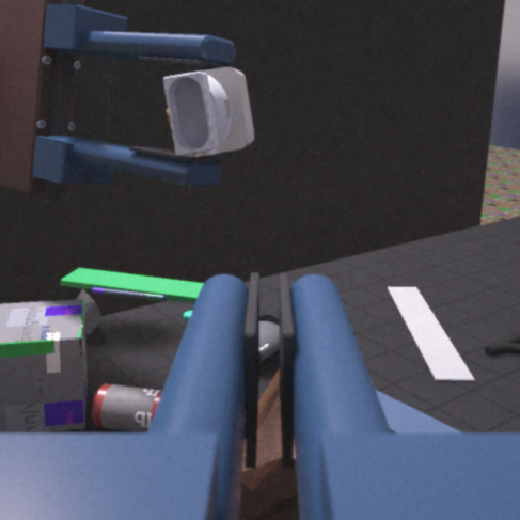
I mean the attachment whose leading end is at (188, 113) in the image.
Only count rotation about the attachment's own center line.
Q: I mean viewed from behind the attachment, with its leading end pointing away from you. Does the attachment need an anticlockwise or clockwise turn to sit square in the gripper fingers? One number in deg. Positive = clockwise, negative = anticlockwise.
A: -15.9
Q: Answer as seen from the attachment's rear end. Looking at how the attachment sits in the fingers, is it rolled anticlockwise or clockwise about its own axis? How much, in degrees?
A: 15.9 degrees clockwise
